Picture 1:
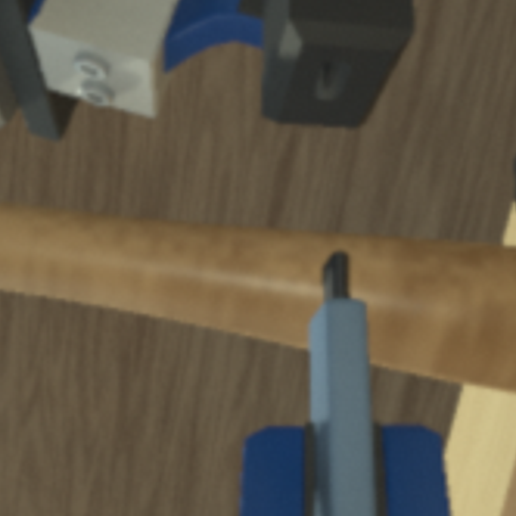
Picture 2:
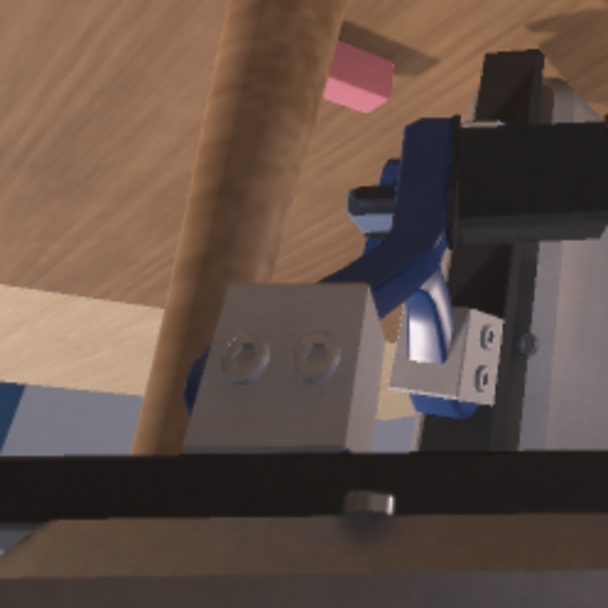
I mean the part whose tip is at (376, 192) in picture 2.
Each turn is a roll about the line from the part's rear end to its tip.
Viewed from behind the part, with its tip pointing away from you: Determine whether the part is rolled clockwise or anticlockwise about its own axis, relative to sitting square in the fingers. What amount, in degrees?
Clockwise, 10 degrees

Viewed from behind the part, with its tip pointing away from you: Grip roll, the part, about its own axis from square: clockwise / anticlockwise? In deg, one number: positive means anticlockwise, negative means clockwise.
-10

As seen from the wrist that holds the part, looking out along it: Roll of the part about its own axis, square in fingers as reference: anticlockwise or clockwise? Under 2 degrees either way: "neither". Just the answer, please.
Clockwise
